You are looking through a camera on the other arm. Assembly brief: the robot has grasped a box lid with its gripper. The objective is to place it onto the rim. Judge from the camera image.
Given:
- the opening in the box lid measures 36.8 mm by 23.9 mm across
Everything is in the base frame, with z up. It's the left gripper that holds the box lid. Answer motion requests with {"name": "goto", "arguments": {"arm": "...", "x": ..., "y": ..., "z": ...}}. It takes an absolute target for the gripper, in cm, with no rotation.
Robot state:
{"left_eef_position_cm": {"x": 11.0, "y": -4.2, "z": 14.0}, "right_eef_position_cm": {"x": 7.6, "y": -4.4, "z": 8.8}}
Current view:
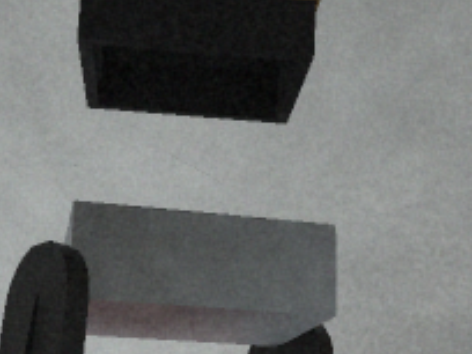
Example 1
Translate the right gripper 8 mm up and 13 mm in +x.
{"name": "goto", "arguments": {"arm": "right", "x": 8.9, "y": -4.4, "z": 9.6}}
